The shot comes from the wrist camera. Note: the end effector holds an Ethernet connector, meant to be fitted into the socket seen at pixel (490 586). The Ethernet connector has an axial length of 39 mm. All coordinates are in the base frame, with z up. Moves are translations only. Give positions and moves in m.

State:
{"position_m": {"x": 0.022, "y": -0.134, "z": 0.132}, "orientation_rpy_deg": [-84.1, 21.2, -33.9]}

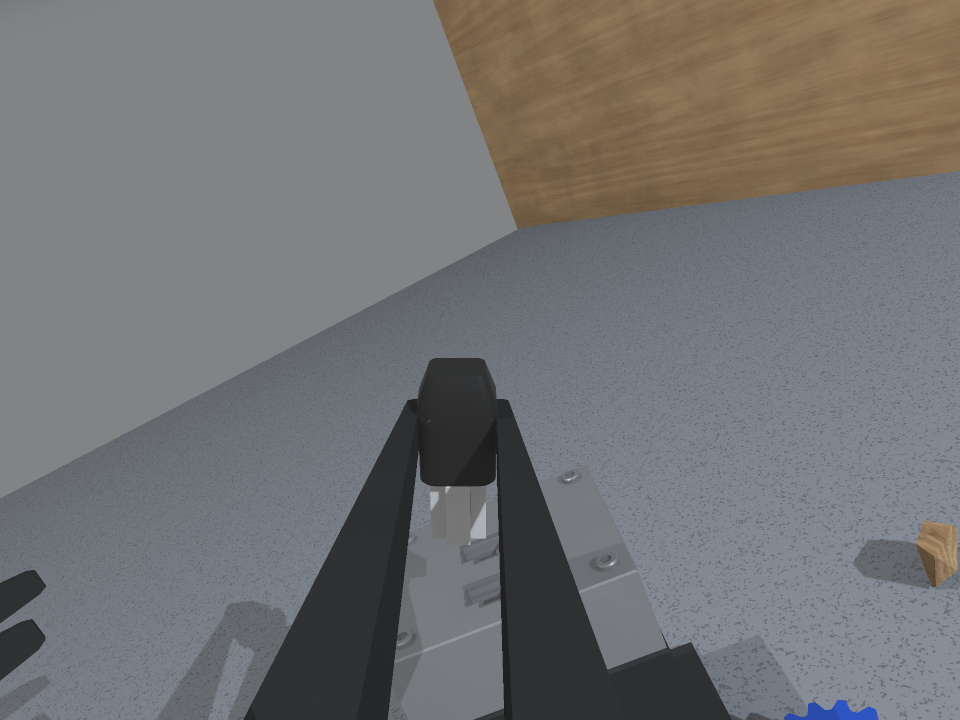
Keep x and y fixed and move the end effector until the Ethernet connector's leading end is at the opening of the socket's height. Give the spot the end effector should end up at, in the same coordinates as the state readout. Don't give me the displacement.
{"x": 0.022, "y": -0.134, "z": 0.111}
